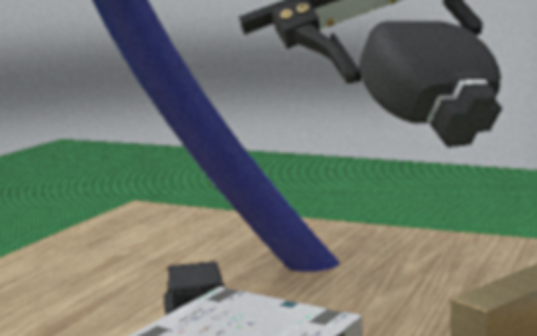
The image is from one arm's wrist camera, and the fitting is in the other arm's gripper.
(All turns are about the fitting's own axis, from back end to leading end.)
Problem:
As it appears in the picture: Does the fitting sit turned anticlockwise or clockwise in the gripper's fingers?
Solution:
clockwise

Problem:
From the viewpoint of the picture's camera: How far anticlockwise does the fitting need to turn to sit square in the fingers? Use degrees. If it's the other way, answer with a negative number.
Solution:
+23
